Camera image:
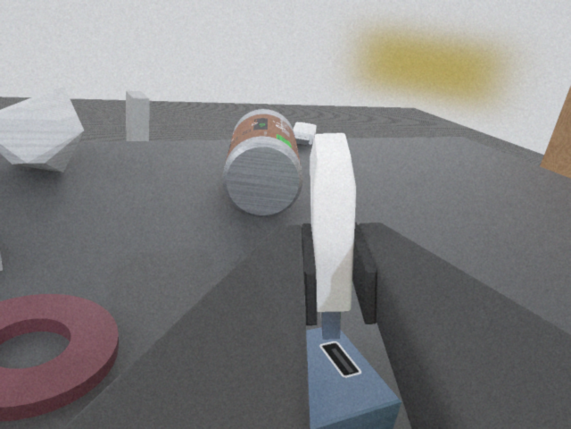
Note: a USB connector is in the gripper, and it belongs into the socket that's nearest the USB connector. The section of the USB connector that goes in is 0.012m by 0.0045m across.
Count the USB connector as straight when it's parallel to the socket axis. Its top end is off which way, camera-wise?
Toward the camera.
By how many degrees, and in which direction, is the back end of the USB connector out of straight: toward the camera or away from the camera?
9°, toward the camera
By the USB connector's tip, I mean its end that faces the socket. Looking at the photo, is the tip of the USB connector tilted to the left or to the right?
To the right.
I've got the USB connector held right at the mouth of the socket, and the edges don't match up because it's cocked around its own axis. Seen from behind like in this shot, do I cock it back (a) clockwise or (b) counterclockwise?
b
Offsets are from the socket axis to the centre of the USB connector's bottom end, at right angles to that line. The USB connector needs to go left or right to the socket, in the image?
Right
